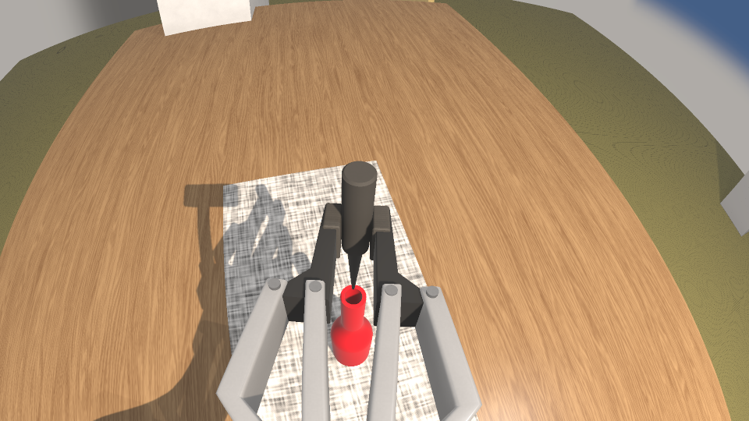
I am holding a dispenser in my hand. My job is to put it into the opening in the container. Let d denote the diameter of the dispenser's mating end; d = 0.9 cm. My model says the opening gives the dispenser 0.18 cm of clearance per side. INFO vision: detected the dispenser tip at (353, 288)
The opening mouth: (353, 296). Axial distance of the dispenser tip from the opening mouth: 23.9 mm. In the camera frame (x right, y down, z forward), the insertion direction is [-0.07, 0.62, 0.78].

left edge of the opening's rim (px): (344, 295)
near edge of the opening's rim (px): (353, 304)
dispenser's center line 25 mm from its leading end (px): (354, 269)
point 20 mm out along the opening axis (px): (353, 283)
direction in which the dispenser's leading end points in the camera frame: [-0.07, 0.62, 0.78]
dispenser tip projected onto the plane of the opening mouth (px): (352, 303)
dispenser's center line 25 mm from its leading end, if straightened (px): (354, 269)

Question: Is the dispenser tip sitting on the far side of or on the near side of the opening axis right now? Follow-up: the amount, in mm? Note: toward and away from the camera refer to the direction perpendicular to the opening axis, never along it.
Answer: 5 mm to the near side

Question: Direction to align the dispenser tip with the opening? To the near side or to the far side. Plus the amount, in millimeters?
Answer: 5 mm to the far side
